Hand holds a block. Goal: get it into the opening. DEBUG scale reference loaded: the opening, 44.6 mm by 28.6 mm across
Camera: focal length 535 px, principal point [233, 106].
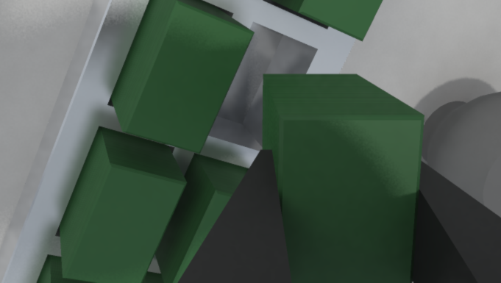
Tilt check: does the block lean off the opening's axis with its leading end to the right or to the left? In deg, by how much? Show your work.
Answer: Leading end at [307, 145]
50 mm back along its center line: [341, 214]
If it were straight, that would be at [414, 247]
The difference has a component of 69.4 px to the left
At about 4.42 px/mm, that's 69.4 / 4.42 = 15.7 mm
Its back end leans asin(15.7 / 50) = 18° that way, so its leading end points to the right
=> right, 18°
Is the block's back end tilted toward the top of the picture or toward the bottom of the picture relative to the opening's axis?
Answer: up
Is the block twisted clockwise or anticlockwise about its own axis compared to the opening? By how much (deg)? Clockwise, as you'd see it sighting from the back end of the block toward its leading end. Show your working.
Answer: Across its leading end, its midline runs from [264, 145] to [349, 145]
Matched to the opening, that would run from [268, 129] to [345, 162]
So it's rolled about 24° anticlockwise
=> anticlockwise, 24°
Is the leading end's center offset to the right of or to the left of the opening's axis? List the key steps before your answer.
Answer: Leading end at [307, 145], opening at [260, 91]
Gap along the axis ≈ 47.7 mm
Pushed straight in, it lands at [249, 91]
Its miss has a component of 11.1 px to the left
Scale that way ≈ 2.56 px/mm
Offset = 11.1 / 2.56 = 4.3 mm
=> left
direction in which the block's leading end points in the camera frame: [0.00, -0.20, 0.98]
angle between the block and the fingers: 12°
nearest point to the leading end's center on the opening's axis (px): [320, 144]
